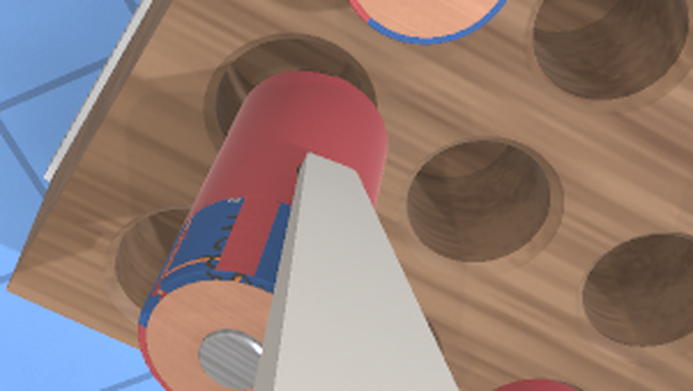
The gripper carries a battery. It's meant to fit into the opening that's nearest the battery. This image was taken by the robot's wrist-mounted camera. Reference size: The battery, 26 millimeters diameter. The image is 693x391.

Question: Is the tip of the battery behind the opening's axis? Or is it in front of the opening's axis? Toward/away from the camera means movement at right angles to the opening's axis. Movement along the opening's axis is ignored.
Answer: behind
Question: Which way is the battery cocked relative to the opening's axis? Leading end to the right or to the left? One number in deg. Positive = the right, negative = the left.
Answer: 12.3
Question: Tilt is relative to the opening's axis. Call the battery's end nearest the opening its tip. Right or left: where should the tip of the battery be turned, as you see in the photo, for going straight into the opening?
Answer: left
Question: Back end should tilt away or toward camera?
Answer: toward
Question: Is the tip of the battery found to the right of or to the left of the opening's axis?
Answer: right
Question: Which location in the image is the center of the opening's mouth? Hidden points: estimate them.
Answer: (290,112)
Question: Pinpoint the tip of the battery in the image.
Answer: (312,135)
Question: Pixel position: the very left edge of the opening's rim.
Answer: (214,114)
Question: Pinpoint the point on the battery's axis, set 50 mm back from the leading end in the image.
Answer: (235,355)
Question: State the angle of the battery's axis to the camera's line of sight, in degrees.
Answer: 35.0 deg
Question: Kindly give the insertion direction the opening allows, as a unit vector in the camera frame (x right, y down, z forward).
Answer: [0.01, -0.37, 0.93]
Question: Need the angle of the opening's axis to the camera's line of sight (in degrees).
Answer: 28.9 deg
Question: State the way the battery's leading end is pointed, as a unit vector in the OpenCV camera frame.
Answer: [0.22, -0.41, 0.88]
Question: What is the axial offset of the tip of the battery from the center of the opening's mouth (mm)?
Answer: 5.1 mm
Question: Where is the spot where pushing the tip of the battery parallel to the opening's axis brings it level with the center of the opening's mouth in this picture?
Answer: (311,120)
